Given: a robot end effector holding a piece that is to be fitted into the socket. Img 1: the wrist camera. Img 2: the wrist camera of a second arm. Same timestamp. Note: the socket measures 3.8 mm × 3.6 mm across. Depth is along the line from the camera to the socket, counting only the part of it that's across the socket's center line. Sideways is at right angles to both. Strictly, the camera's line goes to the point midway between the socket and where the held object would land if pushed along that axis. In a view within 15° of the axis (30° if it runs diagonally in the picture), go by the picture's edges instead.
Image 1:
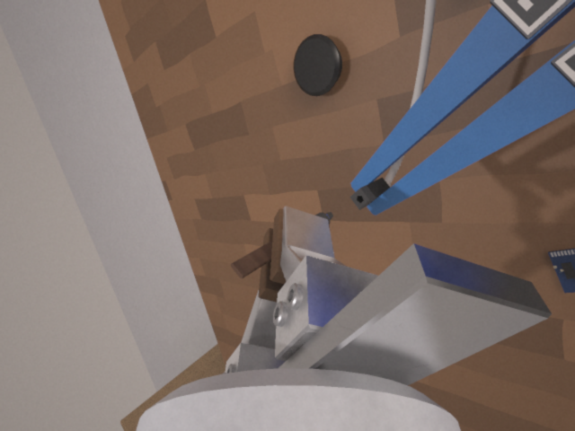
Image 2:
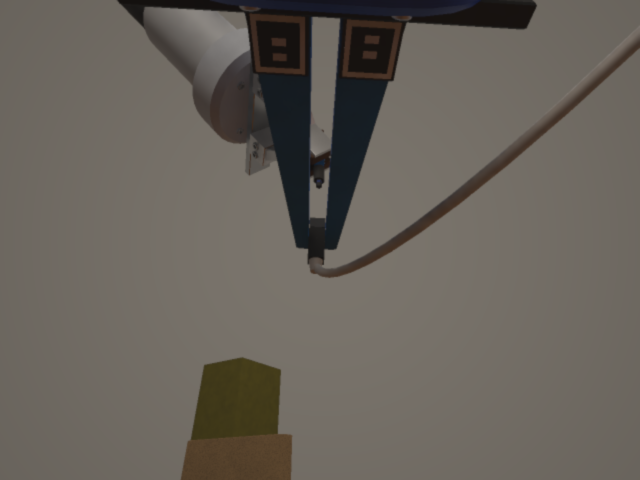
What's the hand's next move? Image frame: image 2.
Roll the piece 11.0 degrees clockwise, as seen from its rear end. Then guide it straight in.
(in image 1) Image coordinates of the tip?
(330, 215)
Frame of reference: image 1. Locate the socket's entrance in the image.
(359, 199)
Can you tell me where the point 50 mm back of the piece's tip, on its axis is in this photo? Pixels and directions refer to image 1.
(244, 266)
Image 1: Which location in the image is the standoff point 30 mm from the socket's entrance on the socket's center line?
(324, 218)
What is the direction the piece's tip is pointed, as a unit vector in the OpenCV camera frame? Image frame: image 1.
[0.65, -0.34, 0.68]
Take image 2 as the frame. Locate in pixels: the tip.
(319, 187)
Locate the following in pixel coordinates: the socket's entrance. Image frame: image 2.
(317, 222)
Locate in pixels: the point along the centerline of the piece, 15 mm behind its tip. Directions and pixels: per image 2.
(319, 169)
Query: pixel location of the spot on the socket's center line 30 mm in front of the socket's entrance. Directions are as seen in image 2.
(319, 181)
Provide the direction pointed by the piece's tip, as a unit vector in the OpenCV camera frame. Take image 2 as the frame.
[0.01, 0.82, -0.57]
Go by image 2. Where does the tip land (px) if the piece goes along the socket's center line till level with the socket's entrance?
(317, 222)
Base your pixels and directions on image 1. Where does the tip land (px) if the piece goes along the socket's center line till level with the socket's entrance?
(359, 199)
